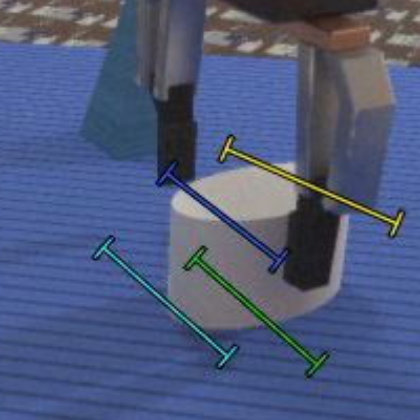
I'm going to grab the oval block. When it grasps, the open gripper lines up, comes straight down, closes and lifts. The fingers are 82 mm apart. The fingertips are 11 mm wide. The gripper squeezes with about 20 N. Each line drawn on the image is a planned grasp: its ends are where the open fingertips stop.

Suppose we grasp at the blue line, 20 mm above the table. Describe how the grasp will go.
A finger hits the oval block on the way in.
